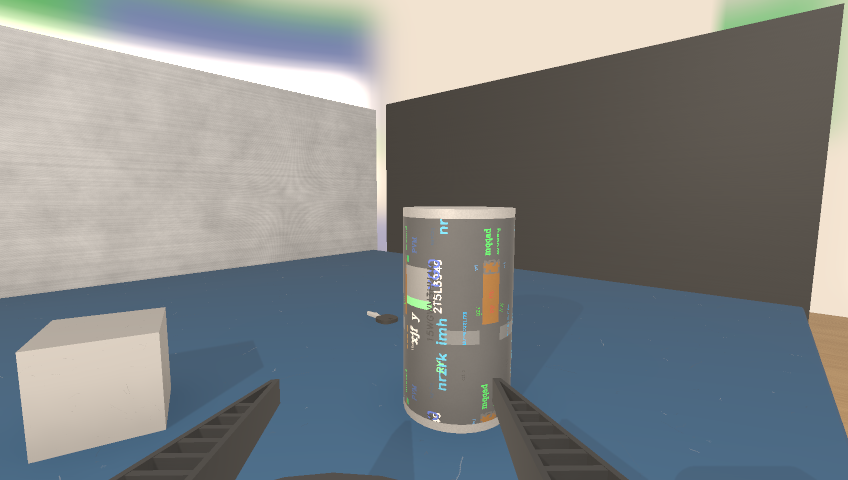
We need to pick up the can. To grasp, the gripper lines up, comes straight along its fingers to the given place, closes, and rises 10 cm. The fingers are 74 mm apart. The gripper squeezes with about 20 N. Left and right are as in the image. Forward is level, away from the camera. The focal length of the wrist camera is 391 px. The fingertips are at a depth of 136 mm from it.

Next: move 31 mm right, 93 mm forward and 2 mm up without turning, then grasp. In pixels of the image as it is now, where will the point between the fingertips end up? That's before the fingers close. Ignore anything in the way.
(455, 308)

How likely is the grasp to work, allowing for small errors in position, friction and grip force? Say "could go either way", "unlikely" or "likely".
could go either way

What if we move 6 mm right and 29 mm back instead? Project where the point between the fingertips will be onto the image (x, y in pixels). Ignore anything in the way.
(398, 443)

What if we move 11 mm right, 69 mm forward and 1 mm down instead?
(419, 327)

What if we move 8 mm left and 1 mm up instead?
(364, 387)

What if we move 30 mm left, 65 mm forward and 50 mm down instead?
(342, 418)
